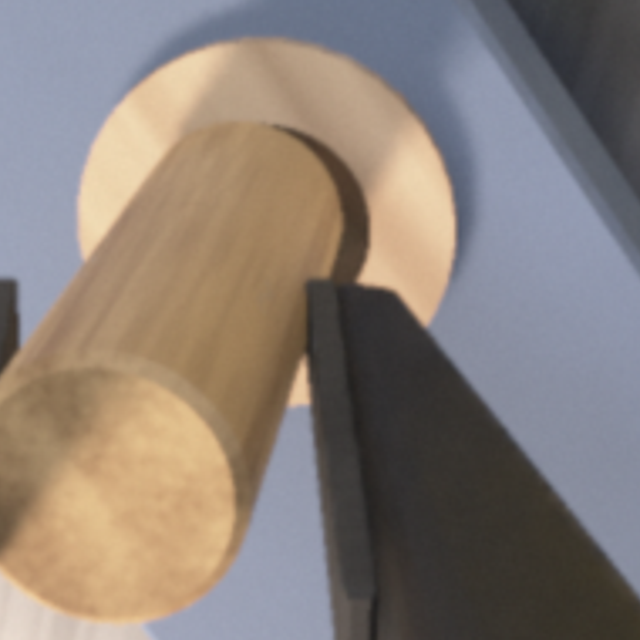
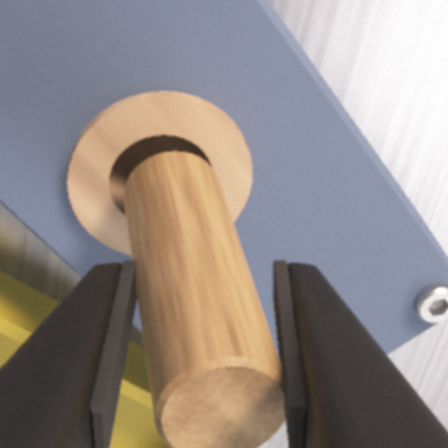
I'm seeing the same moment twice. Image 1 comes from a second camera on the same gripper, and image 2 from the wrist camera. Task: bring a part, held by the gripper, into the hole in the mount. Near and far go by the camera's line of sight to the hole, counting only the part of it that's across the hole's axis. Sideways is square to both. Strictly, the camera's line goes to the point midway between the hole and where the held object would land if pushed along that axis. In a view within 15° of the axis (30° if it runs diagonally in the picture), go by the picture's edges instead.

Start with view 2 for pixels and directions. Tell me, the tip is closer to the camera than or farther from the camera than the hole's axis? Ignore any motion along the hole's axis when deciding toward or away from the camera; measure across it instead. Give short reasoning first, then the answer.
View 2: tip at (171, 192), hole at (161, 181)
View 1: tip at (242, 216), hole at (263, 228)
Let g be the gap along the axis, d the offset away from view 2's camera, and s the offset to the right in view 2
s ≈ 1.0 mm
In view 2 it looks 1.7 mm out along the axis: 0.51 g + 0.86 d - 0.01 s = 1.7
In view 1 it looks -0.1 mm out along the axis: 0.31 g - 0.79 d + 0.53 s = -0.1
Solving: g = 1.2 mm, d = 1.3 mm
So: Farther
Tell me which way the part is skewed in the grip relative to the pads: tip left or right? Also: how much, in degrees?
Left, 10°
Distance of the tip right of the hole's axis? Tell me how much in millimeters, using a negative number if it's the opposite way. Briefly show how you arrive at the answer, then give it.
Tip at (171, 192), hole at (161, 181)
Gap along the axis ≈ 1.2 mm
Pushed straight in, it lands at (170, 188)
Its miss has a component of 7.7 px right
Scale that way ≈ 7.58 px/mm
Offset = 7.7 / 7.58 = 1.0 mm
So: 1.0
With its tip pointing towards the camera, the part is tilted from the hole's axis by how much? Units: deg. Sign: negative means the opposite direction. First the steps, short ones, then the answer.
If it were straight, the part would be seen about 32° from end-on
It's seen about 31° from end-on
Its tail end leans 32 - 31 = 1° closer to the camera, so its tip points farther from the camera
So: -1
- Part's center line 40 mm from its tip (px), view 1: (106, 483)
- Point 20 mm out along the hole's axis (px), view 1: (212, 331)
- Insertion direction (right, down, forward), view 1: [0.17, -0.25, 0.95]
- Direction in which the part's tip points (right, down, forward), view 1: [0.17, -0.26, 0.95]
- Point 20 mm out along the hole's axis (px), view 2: (180, 270)
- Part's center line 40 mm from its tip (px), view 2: (222, 405)
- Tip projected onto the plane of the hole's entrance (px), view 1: (245, 211)
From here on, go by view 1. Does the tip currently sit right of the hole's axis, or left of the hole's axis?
Left
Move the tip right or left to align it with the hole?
Right
